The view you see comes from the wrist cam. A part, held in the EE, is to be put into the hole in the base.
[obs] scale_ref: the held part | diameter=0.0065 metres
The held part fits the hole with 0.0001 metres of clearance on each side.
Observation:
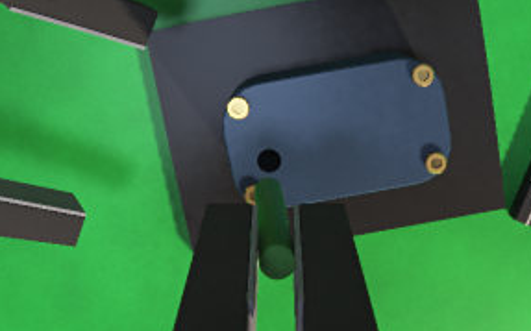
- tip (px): (268, 190)
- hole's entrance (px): (269, 160)
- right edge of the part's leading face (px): (281, 190)
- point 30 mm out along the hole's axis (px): (268, 186)
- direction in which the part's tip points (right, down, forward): [-0.04, -0.28, 0.96]
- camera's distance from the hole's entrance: 22.1 cm

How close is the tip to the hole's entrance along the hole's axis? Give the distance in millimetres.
Hard to tell when looking along the axis: probably 28 to 51 mm. A side view would settle it.
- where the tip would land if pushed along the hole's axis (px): (269, 160)
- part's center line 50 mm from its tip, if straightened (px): (265, 258)

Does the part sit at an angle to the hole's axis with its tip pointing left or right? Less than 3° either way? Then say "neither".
neither

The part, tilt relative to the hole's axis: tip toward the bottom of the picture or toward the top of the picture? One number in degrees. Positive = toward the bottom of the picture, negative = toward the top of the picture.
0

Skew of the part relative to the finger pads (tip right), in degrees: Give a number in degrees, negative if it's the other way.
-2
